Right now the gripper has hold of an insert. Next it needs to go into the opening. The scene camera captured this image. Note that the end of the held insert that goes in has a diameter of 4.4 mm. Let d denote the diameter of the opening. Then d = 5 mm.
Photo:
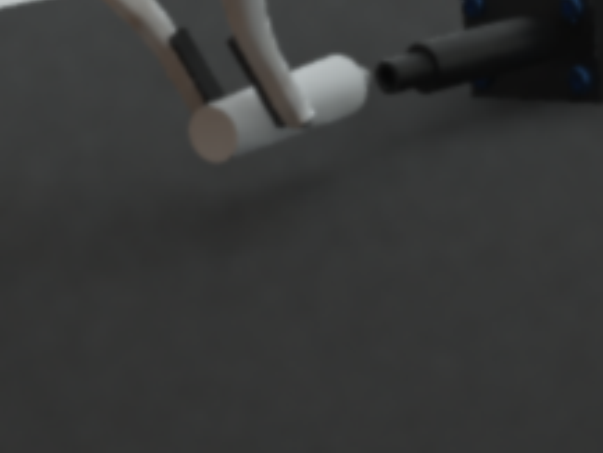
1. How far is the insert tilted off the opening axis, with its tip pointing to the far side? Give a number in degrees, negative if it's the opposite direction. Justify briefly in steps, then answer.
Tip at [363, 76]
50 mm back along its center line: [238, 124]
If it were straight, that would be at [188, 122]
The difference has a component of 40.7 px to the near side
At about 3.01 px/mm, that's 40.7 / 3.01 = 13.5 mm
Its rear end leans asin(13.5 / 50) = 16° that way, so its tip points to the far side
Answer: +16

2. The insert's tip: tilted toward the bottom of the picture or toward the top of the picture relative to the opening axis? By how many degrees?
3° up

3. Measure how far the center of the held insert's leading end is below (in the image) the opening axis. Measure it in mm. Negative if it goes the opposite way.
-1.6

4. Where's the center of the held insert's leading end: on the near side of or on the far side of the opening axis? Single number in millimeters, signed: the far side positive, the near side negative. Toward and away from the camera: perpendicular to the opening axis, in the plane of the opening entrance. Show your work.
Tip at [363, 76], opening at [387, 77]
Gap along the axis ≈ 13.3 mm
Pushed straight in, it lands at [406, 65]
Its miss has a component of 21.9 px to the near side
Scale that way ≈ 2.98 px/mm
Offset = 21.9 / 2.98 = 7.3 mm
Answer: -7.3

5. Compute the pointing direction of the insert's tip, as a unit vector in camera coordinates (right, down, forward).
[0.44, -0.25, 0.86]

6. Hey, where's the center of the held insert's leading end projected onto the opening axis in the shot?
[343, 89]
